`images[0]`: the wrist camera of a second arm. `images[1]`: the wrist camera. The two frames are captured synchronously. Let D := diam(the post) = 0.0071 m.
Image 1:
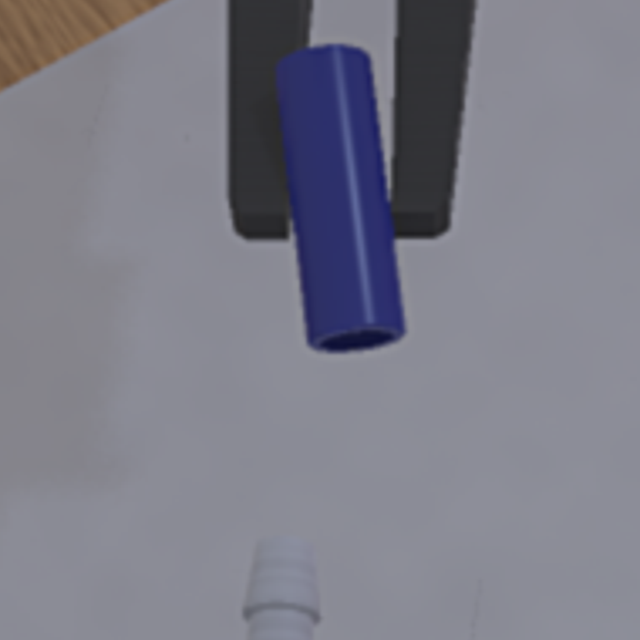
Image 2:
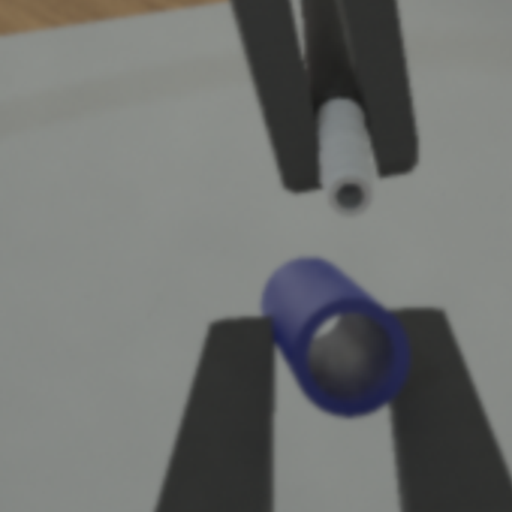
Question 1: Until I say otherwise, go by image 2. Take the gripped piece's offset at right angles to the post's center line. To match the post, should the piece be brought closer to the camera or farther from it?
Closer
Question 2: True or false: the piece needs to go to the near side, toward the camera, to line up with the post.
True
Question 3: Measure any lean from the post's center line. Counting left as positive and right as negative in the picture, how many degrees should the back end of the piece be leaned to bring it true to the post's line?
7.6°
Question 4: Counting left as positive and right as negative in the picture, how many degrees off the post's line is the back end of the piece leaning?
-7.6°
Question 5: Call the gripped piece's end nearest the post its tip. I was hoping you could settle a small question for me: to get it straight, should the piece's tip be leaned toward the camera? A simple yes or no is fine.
Yes
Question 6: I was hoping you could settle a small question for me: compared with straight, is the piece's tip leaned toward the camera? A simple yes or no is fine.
No
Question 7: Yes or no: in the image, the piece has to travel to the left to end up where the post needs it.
No
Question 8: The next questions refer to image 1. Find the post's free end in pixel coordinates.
(285, 548)
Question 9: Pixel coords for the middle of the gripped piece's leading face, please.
(356, 340)
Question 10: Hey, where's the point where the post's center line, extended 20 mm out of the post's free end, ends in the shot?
(294, 361)
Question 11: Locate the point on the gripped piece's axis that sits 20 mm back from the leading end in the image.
(334, 155)
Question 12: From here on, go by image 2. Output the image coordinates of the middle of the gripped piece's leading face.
(307, 304)
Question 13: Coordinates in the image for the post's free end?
(350, 196)
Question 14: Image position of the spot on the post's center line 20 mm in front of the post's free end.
(359, 266)
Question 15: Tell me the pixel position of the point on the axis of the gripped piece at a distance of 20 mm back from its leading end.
(334, 336)
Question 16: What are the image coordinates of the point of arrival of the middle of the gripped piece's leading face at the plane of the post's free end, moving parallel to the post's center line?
(304, 215)
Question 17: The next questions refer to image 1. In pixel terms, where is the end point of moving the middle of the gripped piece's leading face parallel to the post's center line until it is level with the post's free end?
(350, 558)
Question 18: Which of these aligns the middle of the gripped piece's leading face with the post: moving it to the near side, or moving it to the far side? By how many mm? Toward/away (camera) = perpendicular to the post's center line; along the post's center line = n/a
1.7 mm to the near side
